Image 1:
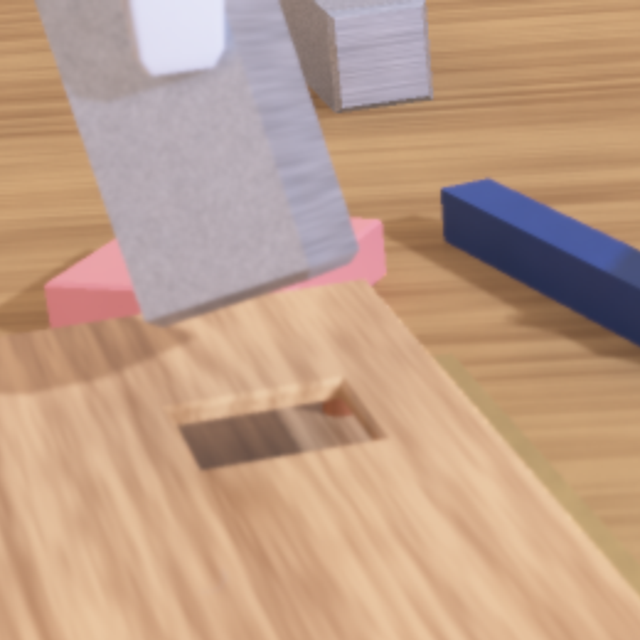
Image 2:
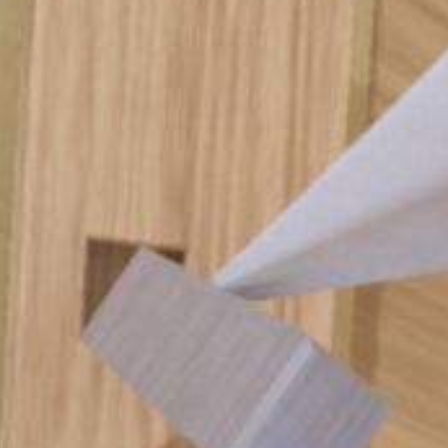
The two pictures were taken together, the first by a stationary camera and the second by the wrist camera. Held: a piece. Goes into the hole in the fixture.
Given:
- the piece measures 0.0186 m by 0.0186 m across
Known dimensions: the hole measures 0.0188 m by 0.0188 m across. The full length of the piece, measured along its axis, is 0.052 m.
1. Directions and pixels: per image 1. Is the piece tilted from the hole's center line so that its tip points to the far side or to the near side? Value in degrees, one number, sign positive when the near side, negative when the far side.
17
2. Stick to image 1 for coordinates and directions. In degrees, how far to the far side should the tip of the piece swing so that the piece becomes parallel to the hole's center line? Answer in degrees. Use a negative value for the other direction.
17
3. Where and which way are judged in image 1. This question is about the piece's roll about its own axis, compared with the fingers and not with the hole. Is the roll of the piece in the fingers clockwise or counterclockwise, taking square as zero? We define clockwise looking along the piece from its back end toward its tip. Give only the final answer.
clockwise
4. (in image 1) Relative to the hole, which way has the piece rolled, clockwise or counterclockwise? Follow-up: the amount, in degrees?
27° clockwise
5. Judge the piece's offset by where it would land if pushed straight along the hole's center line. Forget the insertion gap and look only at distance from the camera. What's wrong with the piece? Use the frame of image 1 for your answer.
Too far from the camera.
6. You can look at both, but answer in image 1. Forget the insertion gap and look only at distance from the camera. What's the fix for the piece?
Move it toward the camera.
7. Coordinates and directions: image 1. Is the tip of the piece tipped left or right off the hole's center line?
right
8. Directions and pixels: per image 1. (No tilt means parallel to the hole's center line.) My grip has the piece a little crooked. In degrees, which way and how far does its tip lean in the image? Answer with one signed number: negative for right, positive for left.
-12°
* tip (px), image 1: x=258, y=295
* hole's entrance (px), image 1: x=273, y=422
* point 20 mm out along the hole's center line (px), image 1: x=252, y=237
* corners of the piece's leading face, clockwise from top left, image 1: x=162, y=327, x=214, y=308, x=350, y=263, x=306, y=281
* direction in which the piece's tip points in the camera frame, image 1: [0.31, 0.94, 0.15]
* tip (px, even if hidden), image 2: x=148, y=319
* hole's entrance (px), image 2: x=136, y=295
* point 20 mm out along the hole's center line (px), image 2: x=168, y=285
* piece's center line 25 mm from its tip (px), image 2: x=215, y=366
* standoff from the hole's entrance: 12.2 mm
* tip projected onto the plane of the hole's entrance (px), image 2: x=130, y=322
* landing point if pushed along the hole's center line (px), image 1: x=270, y=404
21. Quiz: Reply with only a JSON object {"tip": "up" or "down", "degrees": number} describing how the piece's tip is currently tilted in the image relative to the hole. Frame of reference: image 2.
{"tip": "up", "degrees": 21}
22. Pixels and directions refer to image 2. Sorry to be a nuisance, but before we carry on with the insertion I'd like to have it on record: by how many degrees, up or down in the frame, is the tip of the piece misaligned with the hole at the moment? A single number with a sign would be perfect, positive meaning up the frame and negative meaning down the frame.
+21°
